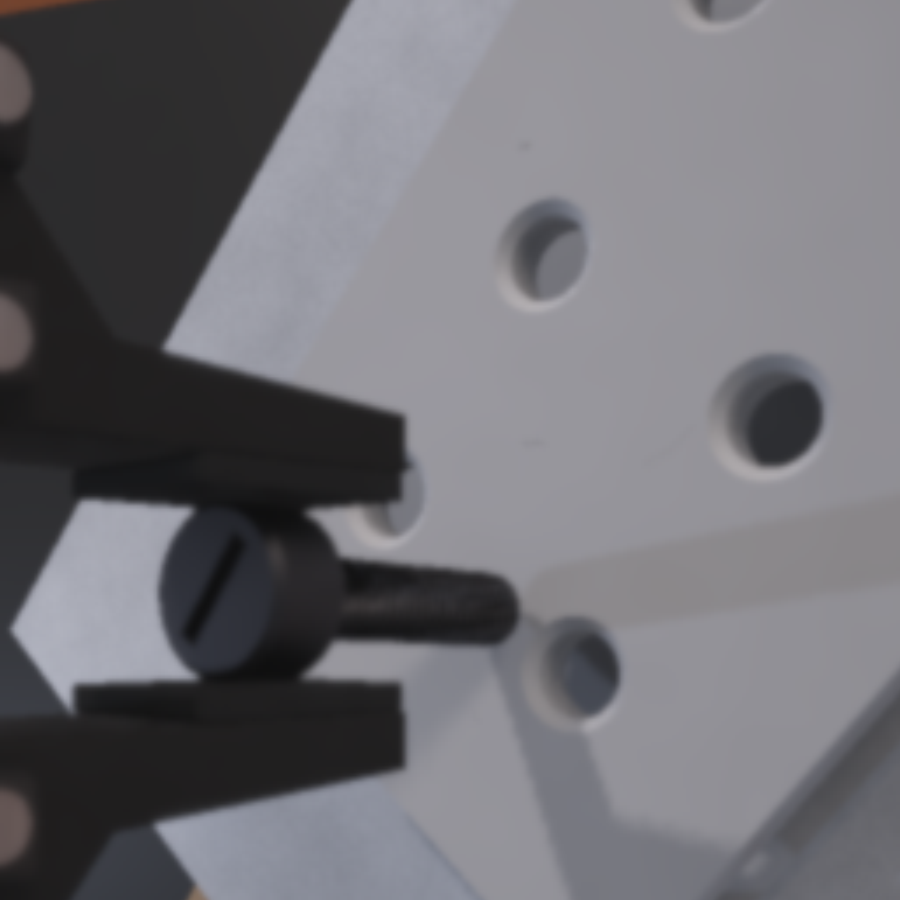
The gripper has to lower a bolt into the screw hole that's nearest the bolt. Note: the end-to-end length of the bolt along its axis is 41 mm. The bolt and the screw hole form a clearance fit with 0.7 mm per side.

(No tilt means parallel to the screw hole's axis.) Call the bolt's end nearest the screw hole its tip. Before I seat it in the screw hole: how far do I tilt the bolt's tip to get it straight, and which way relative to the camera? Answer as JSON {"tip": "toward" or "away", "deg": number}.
{"tip": "away", "deg": 2}
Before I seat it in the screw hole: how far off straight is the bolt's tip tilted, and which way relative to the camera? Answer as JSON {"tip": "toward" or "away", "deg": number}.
{"tip": "toward", "deg": 2}
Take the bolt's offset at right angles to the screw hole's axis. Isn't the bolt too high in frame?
Yes
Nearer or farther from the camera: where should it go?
nearer
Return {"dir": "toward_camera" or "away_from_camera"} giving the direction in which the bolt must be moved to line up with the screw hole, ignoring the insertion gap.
{"dir": "toward_camera"}
